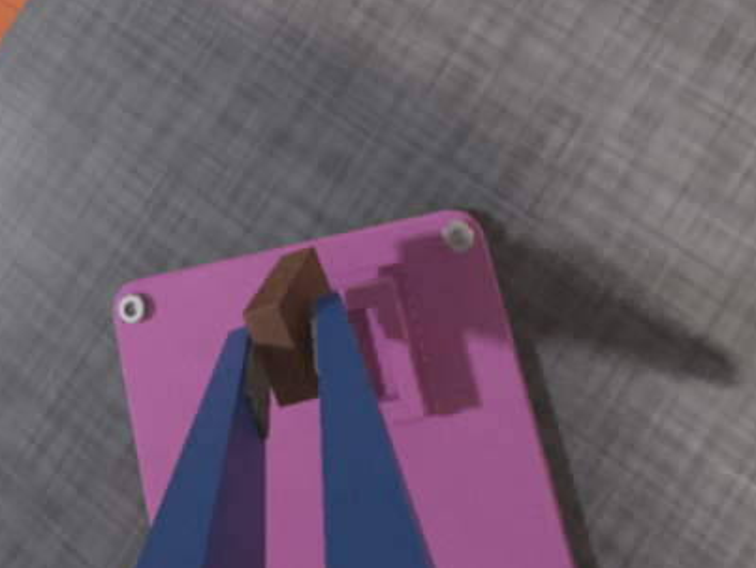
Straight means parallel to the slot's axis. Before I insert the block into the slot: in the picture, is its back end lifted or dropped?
Dropped
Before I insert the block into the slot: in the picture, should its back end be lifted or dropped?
Lifted
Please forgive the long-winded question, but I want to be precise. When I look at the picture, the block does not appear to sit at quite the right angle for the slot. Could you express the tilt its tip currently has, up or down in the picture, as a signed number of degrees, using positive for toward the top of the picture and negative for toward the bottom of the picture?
+14°
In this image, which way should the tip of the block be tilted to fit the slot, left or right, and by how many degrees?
Left, 5 degrees
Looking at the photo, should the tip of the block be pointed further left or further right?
It should be pointed further left.
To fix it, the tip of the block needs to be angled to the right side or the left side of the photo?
It needs to be angled to the left side.
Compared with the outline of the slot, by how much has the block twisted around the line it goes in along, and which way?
Anticlockwise, 6°.
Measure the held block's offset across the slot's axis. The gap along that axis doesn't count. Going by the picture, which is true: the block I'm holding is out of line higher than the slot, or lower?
higher
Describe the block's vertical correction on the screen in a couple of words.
Move it down
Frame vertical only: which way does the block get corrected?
Toward the bottom
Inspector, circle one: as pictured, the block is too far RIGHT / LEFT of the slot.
Left
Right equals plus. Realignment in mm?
9.9 mm
